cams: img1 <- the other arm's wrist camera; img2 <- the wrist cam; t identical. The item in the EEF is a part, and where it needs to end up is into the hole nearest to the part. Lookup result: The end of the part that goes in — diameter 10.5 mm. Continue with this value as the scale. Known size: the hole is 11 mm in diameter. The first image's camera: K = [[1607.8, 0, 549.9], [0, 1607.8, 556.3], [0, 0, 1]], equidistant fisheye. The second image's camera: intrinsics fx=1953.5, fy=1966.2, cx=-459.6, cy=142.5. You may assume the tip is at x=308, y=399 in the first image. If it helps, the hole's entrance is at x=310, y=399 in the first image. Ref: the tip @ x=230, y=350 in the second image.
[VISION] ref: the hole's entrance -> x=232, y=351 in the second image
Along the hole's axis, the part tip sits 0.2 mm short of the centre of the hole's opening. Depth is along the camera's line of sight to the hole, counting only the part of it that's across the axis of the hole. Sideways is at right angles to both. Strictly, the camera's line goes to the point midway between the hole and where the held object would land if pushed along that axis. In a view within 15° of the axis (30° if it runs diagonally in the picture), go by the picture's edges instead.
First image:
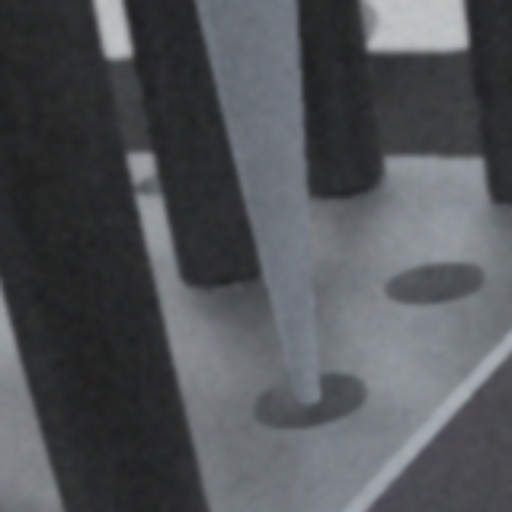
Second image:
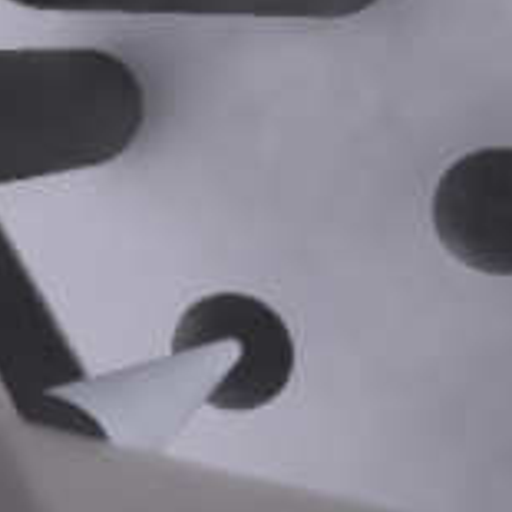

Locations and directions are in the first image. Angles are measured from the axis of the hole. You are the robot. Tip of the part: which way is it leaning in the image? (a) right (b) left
b
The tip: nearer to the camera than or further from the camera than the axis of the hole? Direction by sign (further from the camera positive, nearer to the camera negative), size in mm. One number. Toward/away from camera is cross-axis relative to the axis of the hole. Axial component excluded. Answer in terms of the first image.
0
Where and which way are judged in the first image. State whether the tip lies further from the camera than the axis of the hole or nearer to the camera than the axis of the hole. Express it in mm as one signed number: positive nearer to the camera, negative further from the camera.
0
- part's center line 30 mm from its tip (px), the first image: x=259, y=87
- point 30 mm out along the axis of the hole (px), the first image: x=251, y=90
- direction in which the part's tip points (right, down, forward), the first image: [0.08, 0.84, 0.54]
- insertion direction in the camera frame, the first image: [0.10, 0.83, 0.55]
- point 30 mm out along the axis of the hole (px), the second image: x=139, y=403
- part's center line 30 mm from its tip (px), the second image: x=134, y=411
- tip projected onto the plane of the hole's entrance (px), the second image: x=230, y=349
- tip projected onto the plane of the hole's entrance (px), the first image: x=308, y=401
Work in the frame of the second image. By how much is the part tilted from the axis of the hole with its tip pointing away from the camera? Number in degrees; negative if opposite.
-1
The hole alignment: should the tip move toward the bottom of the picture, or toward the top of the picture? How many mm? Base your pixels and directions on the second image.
0 mm
